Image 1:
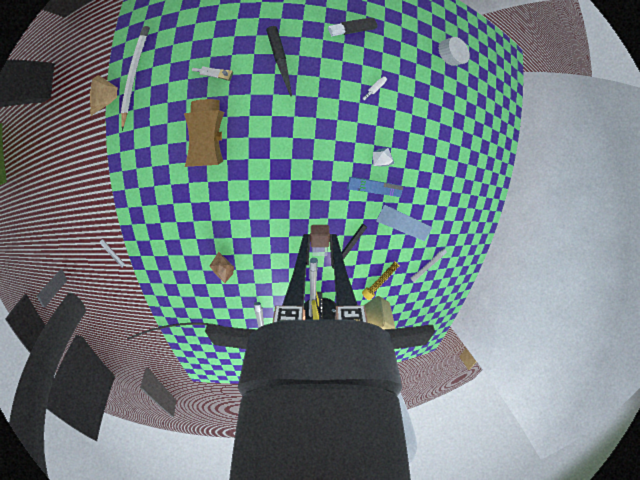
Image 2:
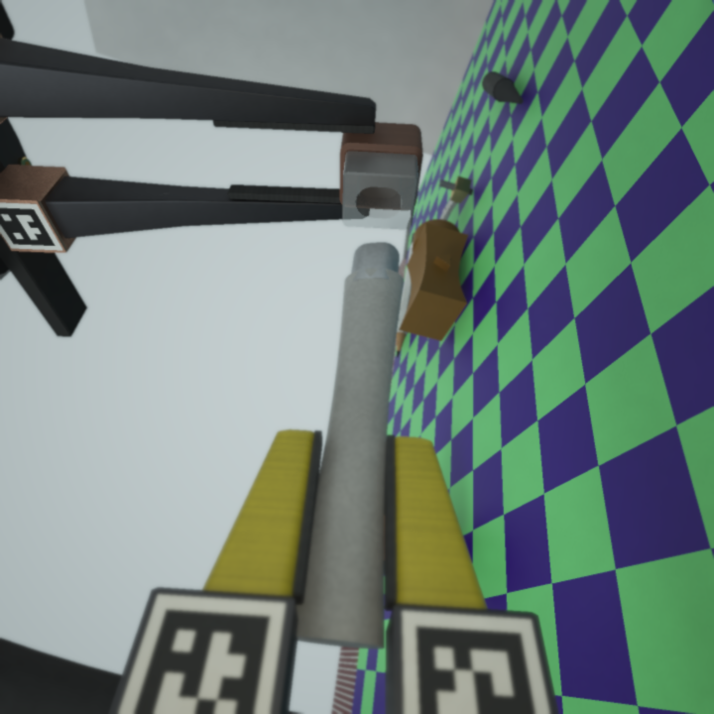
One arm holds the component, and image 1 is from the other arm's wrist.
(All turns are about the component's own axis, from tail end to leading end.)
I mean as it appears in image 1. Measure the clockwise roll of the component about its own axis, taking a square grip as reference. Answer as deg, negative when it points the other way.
11.6
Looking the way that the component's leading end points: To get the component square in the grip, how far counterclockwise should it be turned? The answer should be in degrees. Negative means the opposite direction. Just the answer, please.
-11.6
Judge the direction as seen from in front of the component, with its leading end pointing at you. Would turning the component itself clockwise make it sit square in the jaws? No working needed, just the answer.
No
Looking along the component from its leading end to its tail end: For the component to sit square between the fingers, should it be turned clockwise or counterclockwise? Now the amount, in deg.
11.6° counterclockwise
